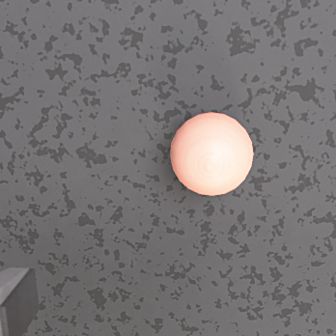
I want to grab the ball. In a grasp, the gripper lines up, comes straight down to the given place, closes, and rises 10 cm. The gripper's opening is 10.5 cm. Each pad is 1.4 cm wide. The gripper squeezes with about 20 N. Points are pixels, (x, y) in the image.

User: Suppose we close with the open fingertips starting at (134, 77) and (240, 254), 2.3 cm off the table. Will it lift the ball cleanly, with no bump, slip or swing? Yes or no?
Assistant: Yes
